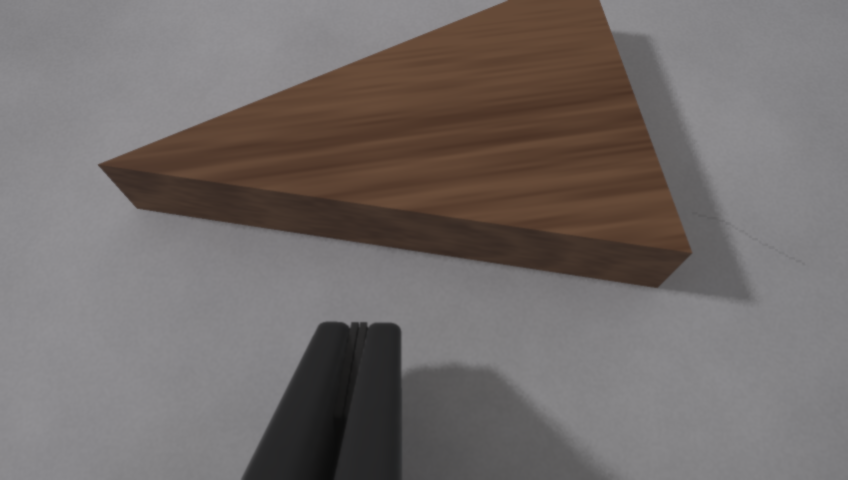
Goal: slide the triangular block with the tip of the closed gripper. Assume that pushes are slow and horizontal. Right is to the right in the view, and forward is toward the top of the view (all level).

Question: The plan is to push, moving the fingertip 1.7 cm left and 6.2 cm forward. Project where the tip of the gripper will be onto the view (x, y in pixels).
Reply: [296, 84]

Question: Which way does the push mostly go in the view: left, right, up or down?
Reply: up

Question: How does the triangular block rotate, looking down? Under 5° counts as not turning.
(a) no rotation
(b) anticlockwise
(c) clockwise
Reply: c

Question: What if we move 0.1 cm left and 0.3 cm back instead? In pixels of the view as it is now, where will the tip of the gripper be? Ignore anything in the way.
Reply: [355, 377]

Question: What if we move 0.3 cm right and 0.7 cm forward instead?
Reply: [380, 323]

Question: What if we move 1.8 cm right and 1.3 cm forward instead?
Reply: [460, 291]
